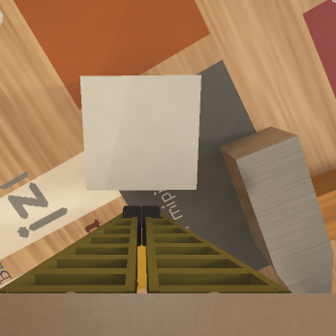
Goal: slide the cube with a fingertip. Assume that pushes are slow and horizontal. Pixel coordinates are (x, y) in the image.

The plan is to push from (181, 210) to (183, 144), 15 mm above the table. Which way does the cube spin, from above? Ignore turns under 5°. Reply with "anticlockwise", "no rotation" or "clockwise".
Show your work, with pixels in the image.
In the image, it goes mostly up.
The center of mass is at (140, 127).
The push's line passes right of the center of mass.
Pushing up, right of the center of mass, turns it counterclockwise.
Answer: anticlockwise
